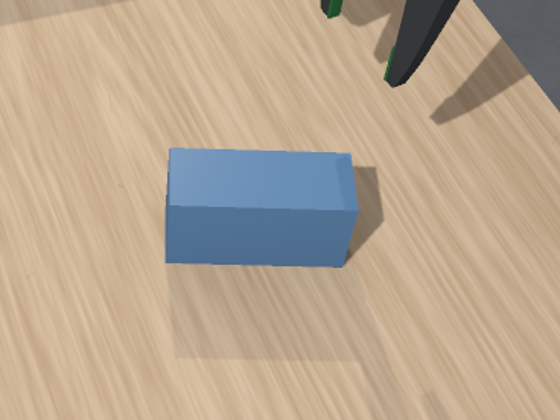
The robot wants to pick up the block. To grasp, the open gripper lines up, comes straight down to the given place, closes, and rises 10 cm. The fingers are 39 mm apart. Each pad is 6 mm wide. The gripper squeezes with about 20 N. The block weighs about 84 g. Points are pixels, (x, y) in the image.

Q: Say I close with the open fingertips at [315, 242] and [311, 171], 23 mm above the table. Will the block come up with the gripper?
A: Yes.
